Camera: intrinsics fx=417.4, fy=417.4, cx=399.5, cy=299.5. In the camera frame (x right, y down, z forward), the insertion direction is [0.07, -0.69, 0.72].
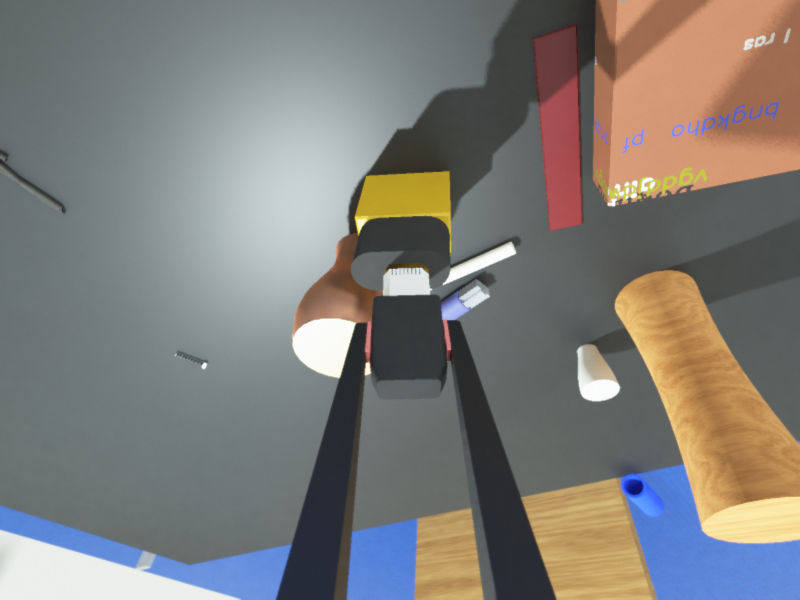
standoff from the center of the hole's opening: 2.6 mm
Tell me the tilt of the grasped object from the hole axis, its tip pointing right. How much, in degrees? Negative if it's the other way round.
-4.8
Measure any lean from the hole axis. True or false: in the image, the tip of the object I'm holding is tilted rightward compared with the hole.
False
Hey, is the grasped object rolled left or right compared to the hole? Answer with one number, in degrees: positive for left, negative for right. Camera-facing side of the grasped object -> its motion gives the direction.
-3.8
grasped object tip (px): [406, 275]
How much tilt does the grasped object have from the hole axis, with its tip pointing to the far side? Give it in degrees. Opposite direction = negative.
-1.5
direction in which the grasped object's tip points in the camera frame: [-0.01, -0.71, 0.70]
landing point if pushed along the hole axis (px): [406, 271]
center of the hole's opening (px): [406, 271]
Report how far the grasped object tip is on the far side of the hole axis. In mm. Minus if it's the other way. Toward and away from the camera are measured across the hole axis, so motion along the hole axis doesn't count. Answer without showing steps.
0.0
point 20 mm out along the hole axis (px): [403, 305]
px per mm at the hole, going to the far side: 1.9
